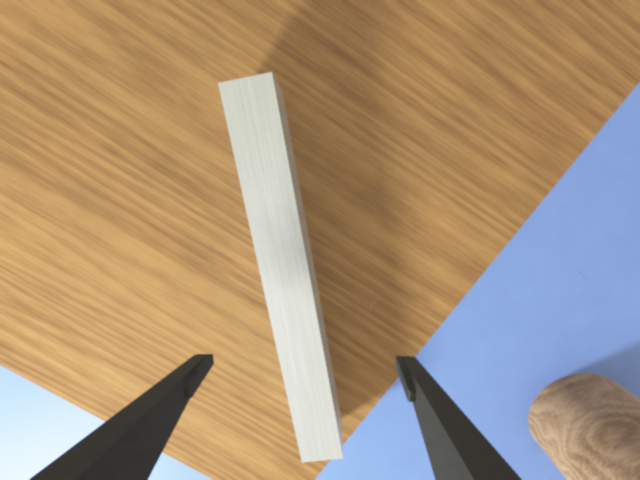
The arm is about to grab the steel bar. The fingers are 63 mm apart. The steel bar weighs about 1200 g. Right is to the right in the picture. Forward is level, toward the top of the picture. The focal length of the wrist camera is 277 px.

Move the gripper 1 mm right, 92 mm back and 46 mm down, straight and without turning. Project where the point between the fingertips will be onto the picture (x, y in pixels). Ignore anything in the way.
(315, 453)

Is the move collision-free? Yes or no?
Yes
